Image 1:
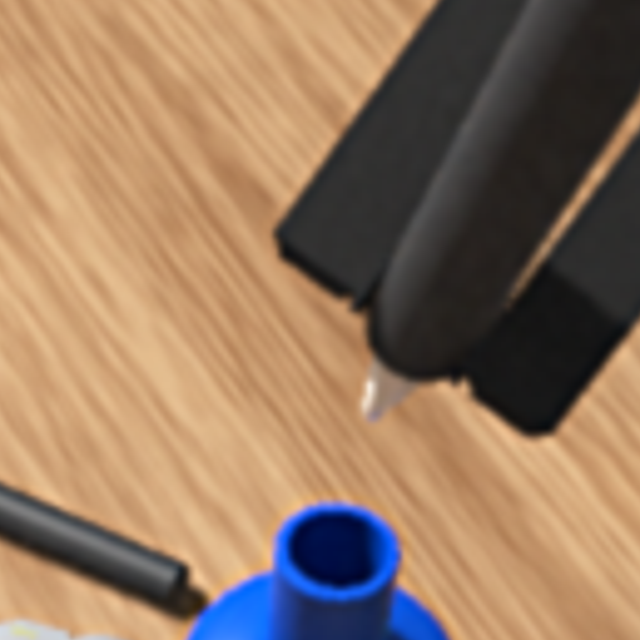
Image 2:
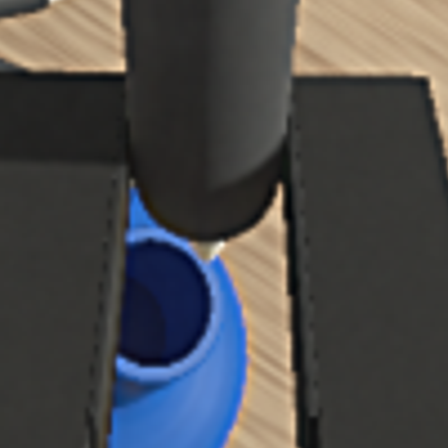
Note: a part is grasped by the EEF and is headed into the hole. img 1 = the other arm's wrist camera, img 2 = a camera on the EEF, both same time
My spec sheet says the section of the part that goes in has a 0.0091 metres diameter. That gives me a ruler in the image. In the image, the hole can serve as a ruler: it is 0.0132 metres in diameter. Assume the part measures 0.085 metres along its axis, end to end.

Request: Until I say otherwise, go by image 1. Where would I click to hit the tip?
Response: (371,413)
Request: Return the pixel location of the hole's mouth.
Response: (337,549)
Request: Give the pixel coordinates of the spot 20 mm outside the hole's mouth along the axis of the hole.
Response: (351,443)
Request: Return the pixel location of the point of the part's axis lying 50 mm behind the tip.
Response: (513,173)
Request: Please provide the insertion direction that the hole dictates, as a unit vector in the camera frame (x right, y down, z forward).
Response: [-0.01, 0.60, 0.80]
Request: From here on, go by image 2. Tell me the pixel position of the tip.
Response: (206,251)
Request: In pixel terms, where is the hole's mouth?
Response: (153,302)
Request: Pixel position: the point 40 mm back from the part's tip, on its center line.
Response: (208,60)
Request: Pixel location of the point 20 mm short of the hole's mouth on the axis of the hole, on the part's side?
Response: (207,263)
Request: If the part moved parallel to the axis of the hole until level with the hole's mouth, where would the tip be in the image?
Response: (135,304)
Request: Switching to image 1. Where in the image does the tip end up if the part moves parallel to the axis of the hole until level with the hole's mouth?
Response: (352,554)
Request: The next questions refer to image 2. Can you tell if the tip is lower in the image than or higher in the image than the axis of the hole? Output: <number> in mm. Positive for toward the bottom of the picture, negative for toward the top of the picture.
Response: 0.3
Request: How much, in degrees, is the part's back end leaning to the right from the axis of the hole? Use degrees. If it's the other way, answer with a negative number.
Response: -16
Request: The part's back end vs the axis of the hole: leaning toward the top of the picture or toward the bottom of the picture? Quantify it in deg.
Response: Up, 8°
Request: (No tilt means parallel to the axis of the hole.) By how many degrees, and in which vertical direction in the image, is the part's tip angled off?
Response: 8° down
